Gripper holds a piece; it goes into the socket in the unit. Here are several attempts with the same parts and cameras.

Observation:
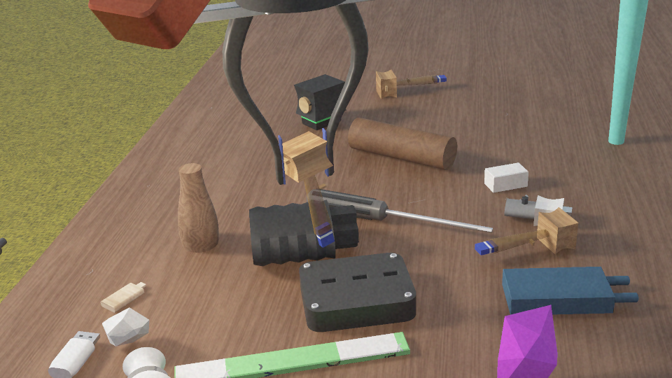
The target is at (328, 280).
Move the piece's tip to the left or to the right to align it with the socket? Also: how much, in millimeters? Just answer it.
0.3 mm left
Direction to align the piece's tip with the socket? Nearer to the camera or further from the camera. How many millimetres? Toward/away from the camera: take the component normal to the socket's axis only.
2.3 mm further
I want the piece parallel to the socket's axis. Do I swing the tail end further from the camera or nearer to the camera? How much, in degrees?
1° further

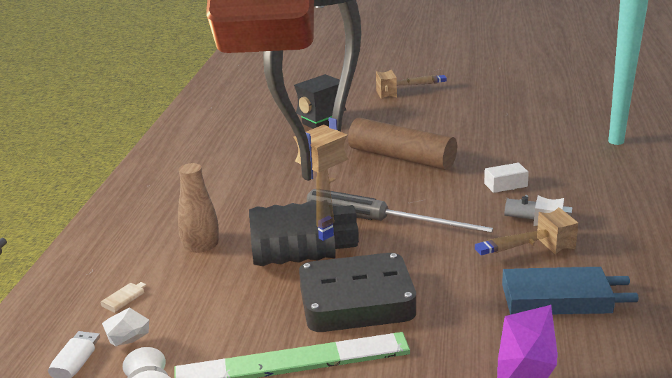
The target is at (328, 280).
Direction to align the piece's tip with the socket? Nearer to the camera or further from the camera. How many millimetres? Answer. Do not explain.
6.6 mm nearer
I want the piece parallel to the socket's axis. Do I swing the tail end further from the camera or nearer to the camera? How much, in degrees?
0°

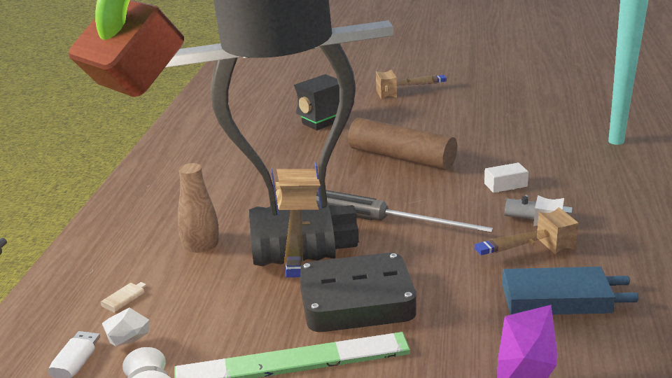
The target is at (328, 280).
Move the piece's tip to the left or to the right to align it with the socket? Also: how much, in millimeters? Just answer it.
22.2 mm right
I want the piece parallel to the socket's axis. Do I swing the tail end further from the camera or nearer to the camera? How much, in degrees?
0°

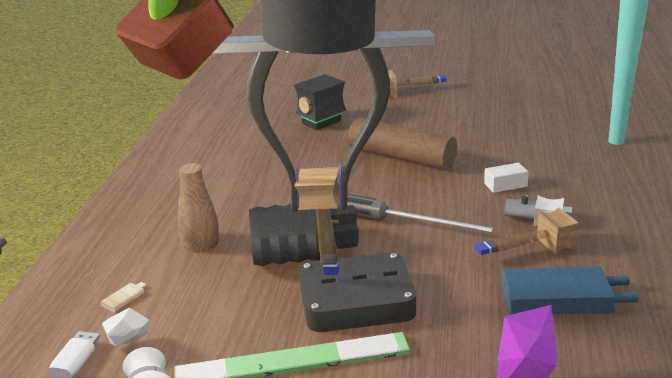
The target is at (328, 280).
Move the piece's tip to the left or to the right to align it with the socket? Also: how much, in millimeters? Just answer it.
2.2 mm left
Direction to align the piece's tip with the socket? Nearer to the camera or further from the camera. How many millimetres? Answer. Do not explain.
0.3 mm nearer
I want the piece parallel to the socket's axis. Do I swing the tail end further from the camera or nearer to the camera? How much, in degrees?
0°

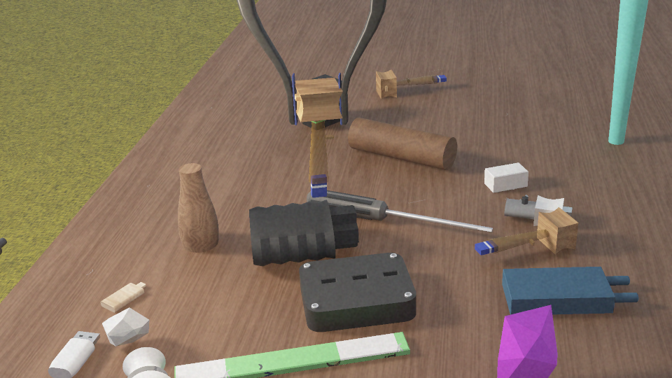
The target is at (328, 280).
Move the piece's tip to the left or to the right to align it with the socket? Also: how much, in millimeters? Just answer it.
2.9 mm right
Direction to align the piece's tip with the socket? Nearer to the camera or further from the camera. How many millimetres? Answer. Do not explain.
2.2 mm further
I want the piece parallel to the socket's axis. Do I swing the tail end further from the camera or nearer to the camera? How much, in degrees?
0°

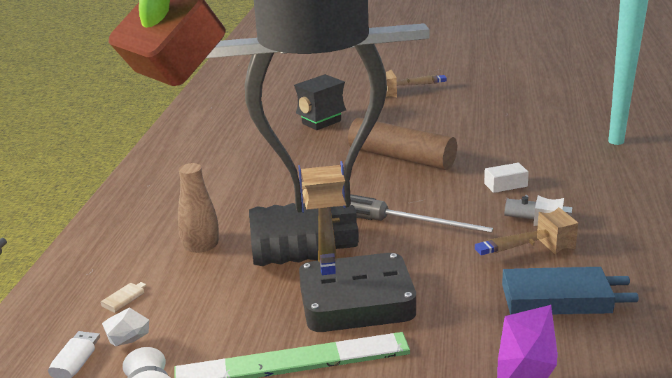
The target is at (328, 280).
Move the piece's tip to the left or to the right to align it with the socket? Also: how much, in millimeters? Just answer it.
0.0 mm
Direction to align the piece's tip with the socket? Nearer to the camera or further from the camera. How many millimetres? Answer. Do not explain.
0.0 mm
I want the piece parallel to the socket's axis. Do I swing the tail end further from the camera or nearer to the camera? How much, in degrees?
0°

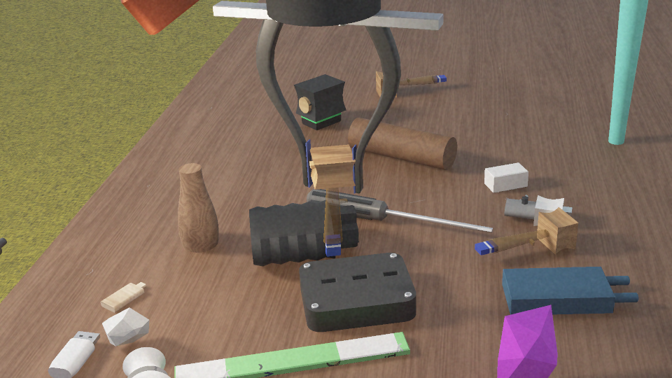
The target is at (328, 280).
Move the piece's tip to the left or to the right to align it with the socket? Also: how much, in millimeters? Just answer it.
3.6 mm left
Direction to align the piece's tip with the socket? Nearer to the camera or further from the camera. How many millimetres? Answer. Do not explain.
2.0 mm further
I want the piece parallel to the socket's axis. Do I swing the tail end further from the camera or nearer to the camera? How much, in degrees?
2° further
